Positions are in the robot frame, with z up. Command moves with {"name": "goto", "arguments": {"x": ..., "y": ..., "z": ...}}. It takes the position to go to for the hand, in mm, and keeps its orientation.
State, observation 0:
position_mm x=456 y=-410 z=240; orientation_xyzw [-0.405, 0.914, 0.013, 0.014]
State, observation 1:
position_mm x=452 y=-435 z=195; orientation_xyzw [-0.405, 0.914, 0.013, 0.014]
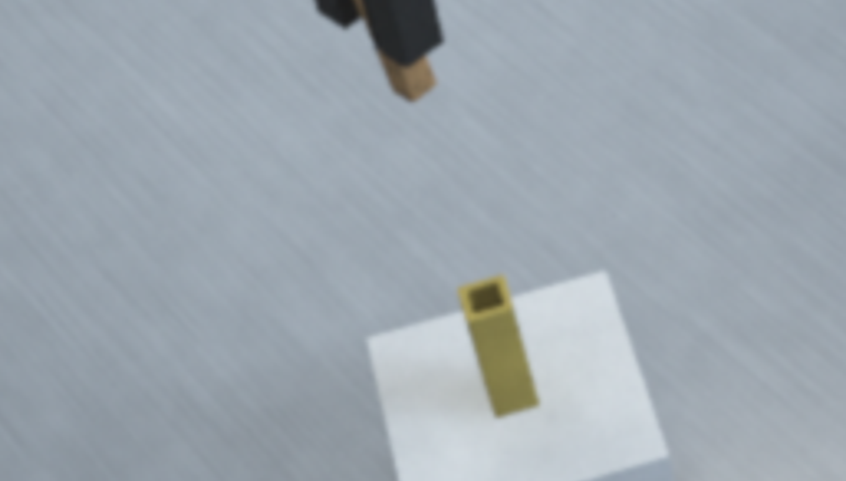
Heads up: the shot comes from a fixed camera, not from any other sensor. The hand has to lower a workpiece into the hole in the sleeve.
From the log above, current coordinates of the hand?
x=452 y=-435 z=195

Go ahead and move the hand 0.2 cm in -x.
{"name": "goto", "arguments": {"x": 450, "y": -435, "z": 195}}
